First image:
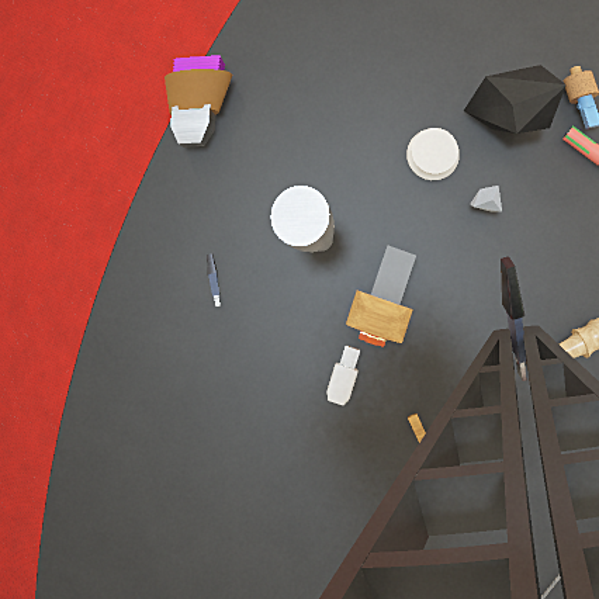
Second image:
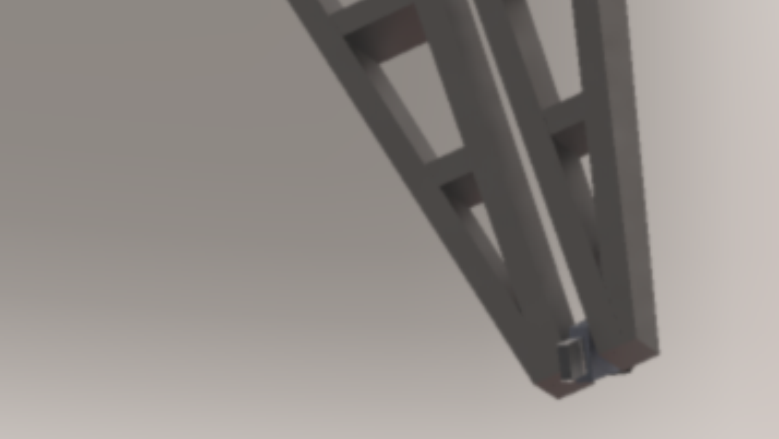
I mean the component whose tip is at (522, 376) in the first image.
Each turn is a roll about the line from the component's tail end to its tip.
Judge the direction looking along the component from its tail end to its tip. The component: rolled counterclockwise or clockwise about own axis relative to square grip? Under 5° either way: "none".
Counterclockwise
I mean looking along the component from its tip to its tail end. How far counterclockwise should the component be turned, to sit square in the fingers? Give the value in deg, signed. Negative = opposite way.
17
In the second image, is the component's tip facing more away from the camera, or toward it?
Toward
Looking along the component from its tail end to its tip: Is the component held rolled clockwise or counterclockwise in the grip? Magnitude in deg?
17° counterclockwise
